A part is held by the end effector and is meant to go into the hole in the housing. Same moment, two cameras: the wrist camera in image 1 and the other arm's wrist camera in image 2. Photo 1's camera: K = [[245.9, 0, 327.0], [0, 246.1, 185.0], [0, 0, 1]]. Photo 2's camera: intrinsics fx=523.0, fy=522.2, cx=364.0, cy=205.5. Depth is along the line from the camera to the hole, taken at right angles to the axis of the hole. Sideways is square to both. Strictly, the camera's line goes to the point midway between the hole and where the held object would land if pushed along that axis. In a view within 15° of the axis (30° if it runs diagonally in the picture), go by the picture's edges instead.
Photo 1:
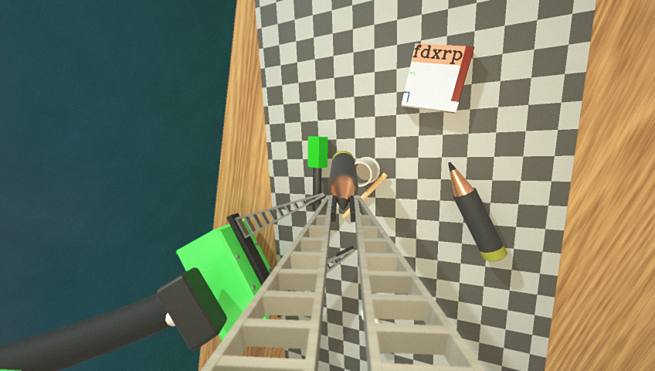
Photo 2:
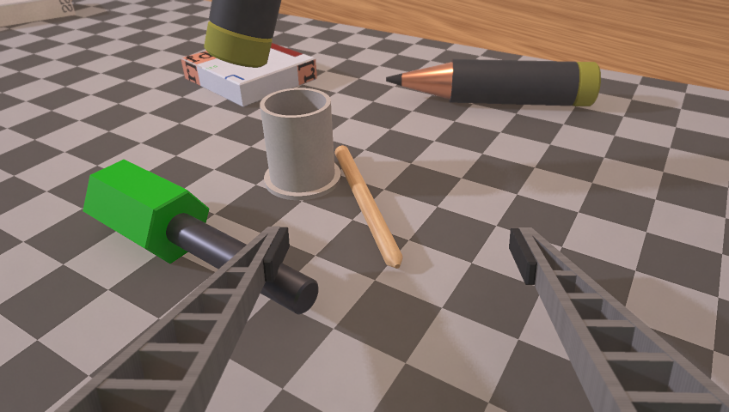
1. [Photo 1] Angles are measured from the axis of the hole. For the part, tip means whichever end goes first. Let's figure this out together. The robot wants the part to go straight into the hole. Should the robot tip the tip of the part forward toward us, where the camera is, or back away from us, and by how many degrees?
Forward toward us, 12 degrees.

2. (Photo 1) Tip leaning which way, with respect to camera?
Away from the camera.

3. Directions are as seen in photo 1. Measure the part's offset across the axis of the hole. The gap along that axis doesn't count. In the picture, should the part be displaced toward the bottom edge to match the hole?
Yes

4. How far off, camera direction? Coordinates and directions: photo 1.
4.0 mm too far from the camera.

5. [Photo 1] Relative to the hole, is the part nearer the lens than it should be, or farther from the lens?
Farther

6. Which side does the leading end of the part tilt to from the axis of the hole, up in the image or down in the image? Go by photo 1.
up

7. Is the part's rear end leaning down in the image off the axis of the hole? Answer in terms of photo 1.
yes
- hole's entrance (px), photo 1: (359,174)
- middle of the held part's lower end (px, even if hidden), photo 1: (343,161)
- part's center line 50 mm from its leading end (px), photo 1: (343,182)
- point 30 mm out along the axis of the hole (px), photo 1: (349,179)
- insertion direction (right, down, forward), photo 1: [0.37, -0.18, 0.91]
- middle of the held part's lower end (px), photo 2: (235,57)
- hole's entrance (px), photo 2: (295,101)
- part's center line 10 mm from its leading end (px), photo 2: (242,23)
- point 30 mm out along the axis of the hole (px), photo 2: (285,0)
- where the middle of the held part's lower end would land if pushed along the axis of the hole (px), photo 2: (243,104)
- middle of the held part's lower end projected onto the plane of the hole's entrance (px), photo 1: (348,159)
